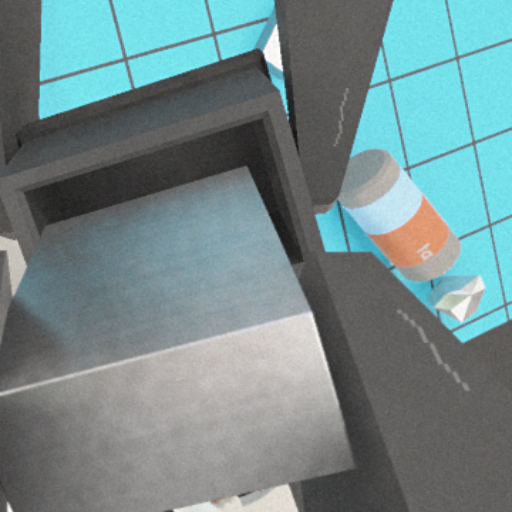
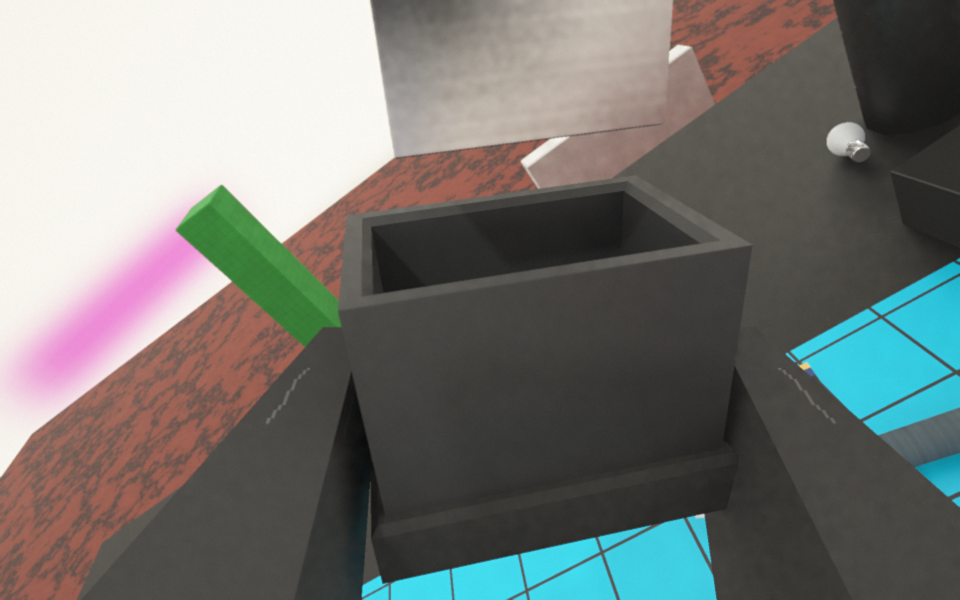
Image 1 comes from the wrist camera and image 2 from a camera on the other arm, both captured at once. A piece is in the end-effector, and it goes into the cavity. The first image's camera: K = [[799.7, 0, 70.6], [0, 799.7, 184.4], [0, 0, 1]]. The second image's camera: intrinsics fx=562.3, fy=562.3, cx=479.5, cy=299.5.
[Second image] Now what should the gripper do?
It's lined up and straight, so slide it straight in.
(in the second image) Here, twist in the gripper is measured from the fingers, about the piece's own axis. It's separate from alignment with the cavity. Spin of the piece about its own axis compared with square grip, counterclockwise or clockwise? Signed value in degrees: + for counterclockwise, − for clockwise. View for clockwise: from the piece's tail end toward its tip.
19.2
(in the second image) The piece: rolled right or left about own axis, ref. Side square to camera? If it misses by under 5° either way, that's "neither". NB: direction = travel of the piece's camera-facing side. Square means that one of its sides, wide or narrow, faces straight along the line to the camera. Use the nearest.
Right
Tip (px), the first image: (159, 243)
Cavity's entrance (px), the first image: (162, 228)
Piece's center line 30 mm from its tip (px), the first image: (159, 391)
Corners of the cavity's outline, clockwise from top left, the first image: (22, 193), (263, 119), (305, 264), (71, 327)
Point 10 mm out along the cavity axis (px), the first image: (163, 258)
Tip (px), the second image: (517, 129)
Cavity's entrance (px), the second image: (519, 228)
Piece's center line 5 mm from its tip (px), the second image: (514, 65)
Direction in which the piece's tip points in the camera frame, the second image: [0.09, 0.88, 0.46]
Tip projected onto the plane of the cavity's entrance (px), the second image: (523, 233)
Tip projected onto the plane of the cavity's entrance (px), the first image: (159, 216)
